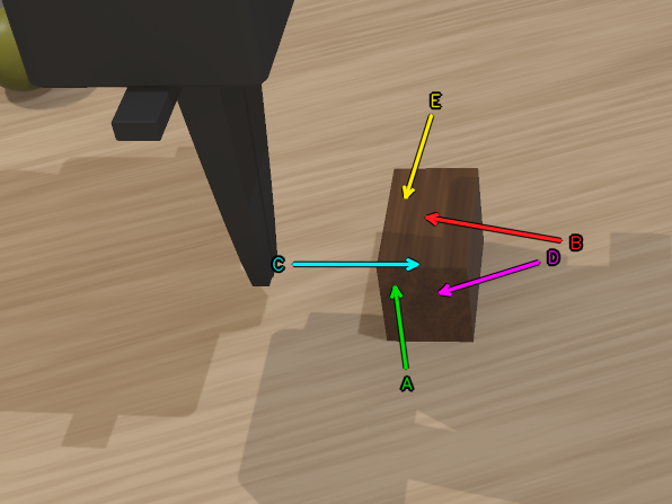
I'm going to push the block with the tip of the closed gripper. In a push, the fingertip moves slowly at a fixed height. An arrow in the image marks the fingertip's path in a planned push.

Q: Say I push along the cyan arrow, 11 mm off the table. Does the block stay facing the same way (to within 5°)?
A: Yes
